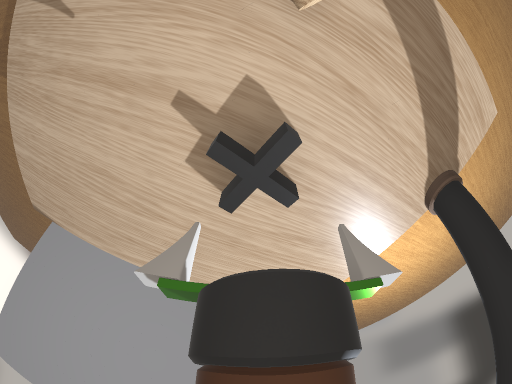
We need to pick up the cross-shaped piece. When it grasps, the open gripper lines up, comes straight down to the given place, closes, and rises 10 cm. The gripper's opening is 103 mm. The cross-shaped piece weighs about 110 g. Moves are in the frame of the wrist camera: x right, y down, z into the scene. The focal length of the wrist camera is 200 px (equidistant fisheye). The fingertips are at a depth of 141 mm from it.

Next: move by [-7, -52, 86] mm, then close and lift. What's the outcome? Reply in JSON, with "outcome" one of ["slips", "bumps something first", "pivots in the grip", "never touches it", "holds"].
{"outcome": "holds"}

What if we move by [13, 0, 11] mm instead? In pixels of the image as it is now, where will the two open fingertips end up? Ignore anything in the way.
[220, 222] and [347, 223]

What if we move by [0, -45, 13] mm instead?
[204, 165] and [332, 168]
